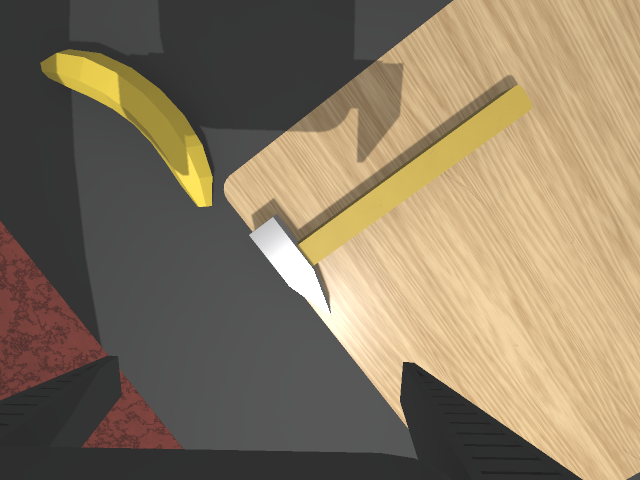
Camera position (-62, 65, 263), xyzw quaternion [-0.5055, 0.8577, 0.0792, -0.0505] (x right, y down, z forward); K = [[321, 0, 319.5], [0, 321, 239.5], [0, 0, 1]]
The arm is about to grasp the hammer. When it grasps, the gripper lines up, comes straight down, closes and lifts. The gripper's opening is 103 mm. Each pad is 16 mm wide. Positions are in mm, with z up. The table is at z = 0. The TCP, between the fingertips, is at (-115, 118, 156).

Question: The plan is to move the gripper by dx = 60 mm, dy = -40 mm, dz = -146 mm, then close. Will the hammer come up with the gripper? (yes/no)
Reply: no

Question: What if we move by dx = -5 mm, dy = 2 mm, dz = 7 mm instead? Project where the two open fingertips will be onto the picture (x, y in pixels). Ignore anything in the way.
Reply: (110, 401) and (405, 407)

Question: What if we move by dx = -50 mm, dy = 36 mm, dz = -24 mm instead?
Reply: (150, 462) and (367, 466)

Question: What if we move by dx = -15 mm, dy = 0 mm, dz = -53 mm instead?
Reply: (196, 338) and (388, 342)

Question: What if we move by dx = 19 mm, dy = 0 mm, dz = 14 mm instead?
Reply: (58, 355) and (386, 363)
